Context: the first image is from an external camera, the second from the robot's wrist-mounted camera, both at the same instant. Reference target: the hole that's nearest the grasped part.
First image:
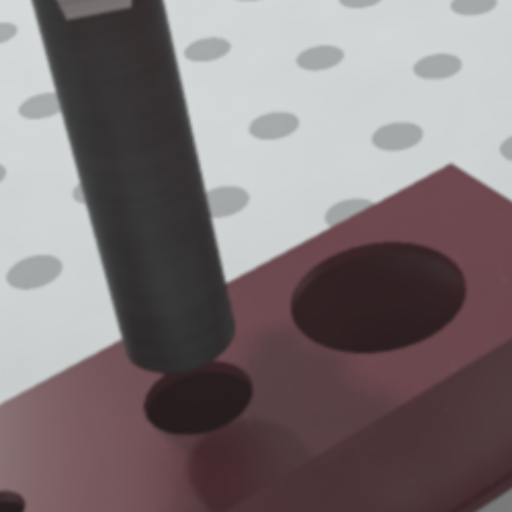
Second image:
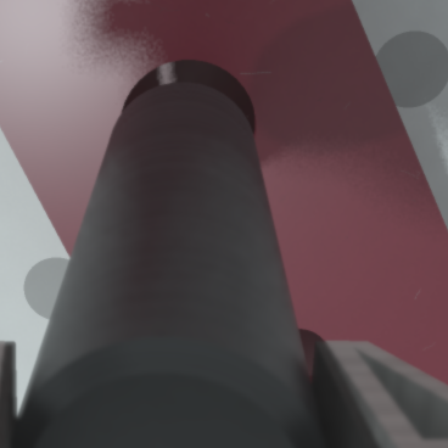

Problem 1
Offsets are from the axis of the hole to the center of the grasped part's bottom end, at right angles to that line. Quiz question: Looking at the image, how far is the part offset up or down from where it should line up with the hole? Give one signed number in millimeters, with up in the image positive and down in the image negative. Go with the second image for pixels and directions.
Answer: -1 mm
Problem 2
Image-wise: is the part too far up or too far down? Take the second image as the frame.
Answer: Too far down
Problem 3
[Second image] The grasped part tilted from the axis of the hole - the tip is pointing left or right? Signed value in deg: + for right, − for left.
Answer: 0
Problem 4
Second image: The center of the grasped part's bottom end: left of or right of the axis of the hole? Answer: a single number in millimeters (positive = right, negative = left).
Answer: -1
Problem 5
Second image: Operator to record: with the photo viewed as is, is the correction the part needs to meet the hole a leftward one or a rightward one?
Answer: Rightward
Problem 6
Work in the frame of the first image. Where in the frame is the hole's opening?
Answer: (198, 397)
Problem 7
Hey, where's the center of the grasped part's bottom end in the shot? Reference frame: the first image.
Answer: (181, 343)
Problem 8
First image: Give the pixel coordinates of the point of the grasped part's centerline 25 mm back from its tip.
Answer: (160, 255)
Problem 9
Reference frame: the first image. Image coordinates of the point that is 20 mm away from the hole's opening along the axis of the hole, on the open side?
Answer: (182, 330)
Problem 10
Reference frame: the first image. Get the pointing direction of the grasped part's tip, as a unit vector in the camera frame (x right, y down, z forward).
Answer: [0.10, 0.82, 0.56]
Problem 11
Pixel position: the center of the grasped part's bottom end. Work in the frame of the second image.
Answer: (181, 152)
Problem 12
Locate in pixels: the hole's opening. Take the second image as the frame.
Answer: (187, 128)
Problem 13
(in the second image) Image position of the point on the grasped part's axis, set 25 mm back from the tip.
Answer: (179, 192)
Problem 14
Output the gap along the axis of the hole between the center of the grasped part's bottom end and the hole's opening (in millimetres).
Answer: 16 mm
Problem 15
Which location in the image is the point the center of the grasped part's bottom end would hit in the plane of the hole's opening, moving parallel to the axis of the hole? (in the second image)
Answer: (182, 132)
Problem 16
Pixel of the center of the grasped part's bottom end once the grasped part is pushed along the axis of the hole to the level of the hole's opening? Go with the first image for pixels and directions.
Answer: (194, 395)
